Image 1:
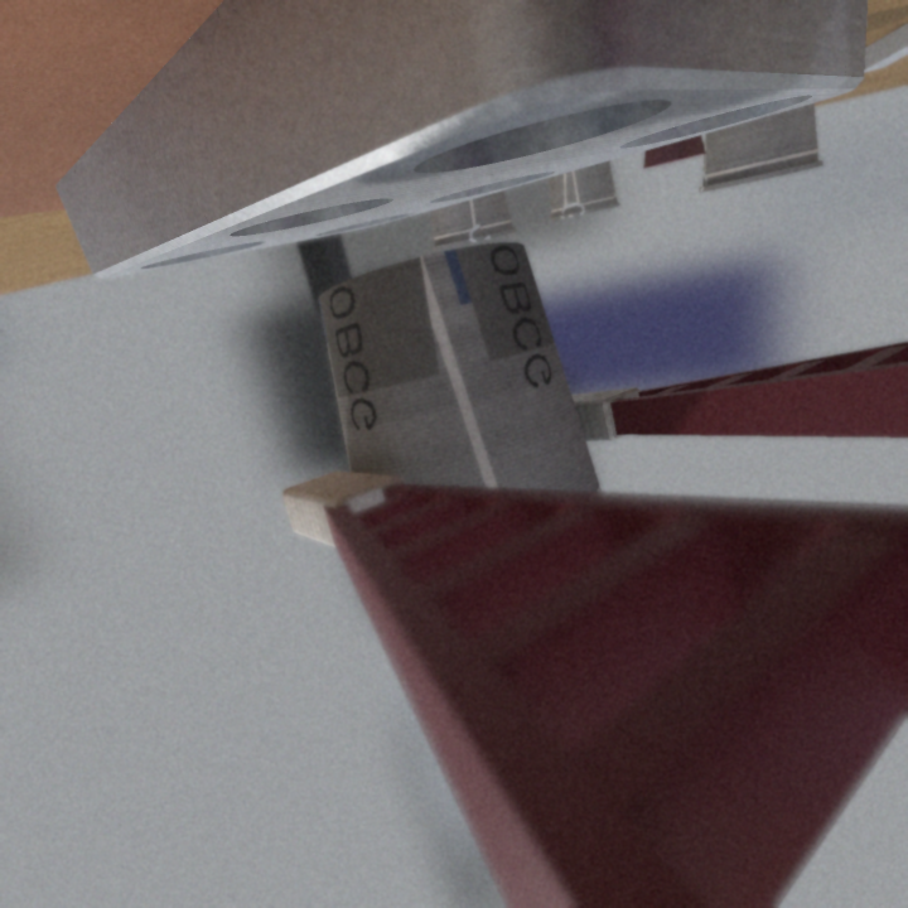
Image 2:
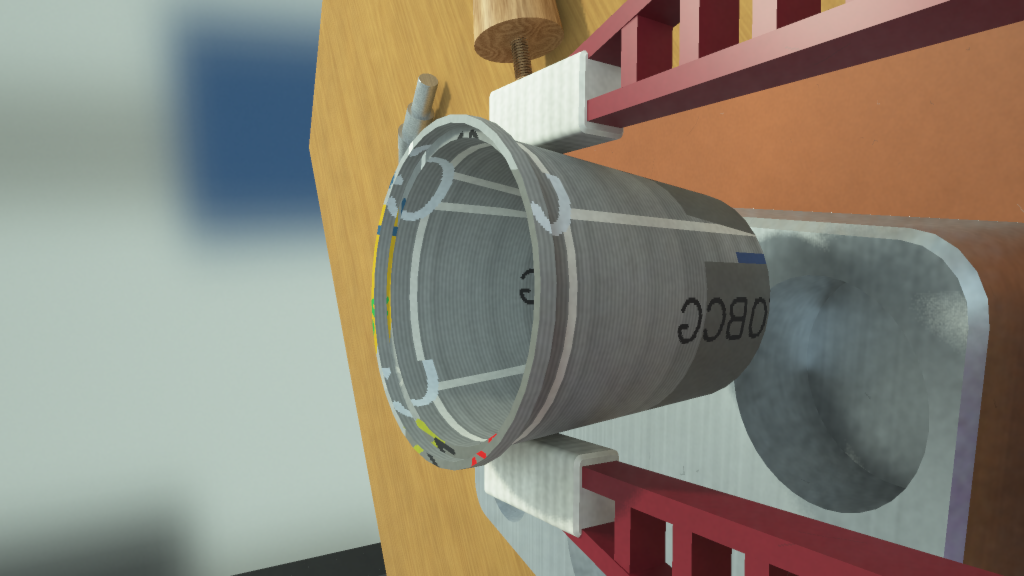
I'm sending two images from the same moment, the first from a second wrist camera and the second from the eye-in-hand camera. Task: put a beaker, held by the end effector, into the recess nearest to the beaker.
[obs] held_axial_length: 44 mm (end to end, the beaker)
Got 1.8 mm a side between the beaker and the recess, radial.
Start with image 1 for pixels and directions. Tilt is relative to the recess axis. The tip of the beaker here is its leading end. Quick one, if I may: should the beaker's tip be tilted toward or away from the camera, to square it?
Toward
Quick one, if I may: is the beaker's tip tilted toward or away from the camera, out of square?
Away
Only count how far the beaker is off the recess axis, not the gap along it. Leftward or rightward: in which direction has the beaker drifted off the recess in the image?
Leftward
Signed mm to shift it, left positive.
-20.3 mm
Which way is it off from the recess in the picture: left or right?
Left
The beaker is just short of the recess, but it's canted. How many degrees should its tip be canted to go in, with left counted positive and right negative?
-2.7°
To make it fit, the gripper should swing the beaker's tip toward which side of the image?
Right
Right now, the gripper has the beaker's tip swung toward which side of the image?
Left
